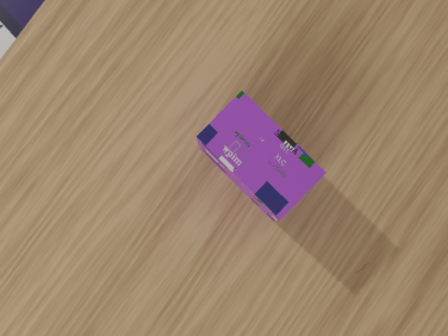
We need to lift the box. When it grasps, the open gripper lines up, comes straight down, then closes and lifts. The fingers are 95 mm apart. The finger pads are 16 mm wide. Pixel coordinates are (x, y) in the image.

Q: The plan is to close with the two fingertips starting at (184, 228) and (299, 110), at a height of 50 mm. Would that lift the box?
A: Yes.
